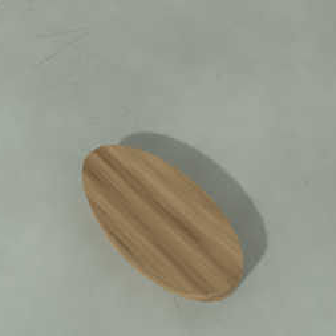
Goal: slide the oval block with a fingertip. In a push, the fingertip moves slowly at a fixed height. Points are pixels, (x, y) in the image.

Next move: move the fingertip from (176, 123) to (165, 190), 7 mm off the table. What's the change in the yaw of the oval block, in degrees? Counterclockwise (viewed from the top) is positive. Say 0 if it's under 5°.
0
